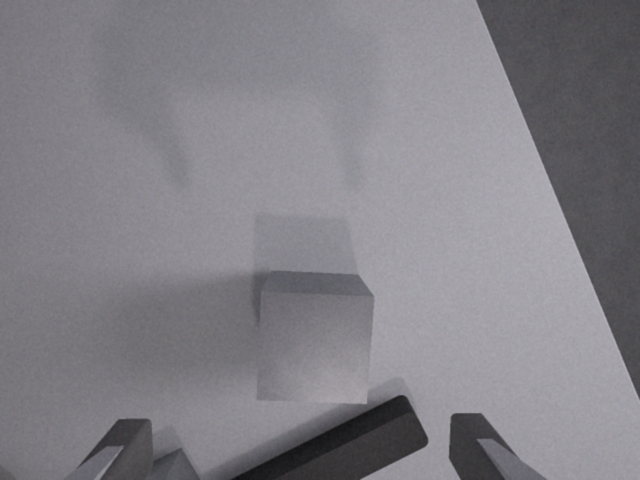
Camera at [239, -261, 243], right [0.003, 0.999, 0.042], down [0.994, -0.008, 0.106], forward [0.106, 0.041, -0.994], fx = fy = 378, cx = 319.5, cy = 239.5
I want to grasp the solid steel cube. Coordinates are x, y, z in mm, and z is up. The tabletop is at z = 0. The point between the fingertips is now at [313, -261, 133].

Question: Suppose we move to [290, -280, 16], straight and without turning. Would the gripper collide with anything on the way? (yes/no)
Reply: yes

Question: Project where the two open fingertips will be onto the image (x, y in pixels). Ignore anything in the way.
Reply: [197, 283] and [347, 283]

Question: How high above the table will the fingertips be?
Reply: 16 mm

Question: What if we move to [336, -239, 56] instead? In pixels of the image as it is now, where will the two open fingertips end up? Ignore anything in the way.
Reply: [258, 387] and [432, 385]

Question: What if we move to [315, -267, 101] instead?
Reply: [170, 396] and [403, 393]
